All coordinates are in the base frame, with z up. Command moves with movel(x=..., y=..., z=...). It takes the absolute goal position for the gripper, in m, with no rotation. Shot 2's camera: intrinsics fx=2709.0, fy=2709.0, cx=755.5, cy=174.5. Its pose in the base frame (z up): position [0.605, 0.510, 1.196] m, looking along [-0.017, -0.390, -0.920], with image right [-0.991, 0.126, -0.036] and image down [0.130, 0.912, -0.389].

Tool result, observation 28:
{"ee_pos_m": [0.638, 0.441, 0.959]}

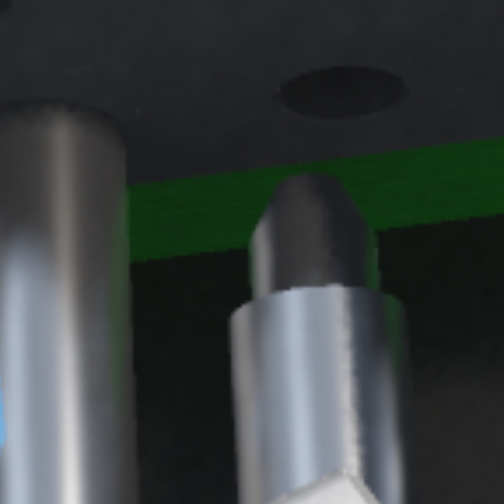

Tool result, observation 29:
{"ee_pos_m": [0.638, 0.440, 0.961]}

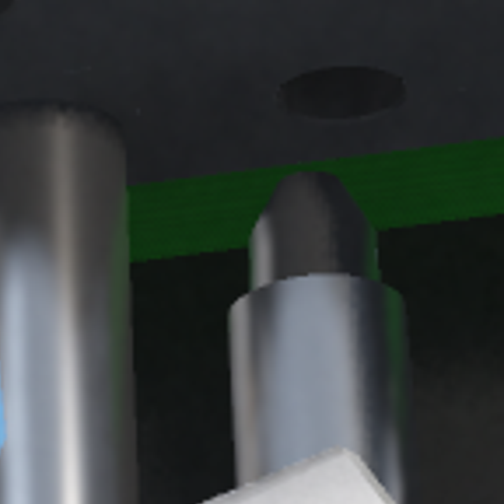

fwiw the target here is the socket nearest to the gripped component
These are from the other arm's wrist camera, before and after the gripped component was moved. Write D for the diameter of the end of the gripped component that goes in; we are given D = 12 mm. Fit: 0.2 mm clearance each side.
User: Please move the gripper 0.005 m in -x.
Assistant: movel(x=0.633, y=0.440, z=0.961)

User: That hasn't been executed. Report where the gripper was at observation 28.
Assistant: [0.638, 0.441, 0.959]
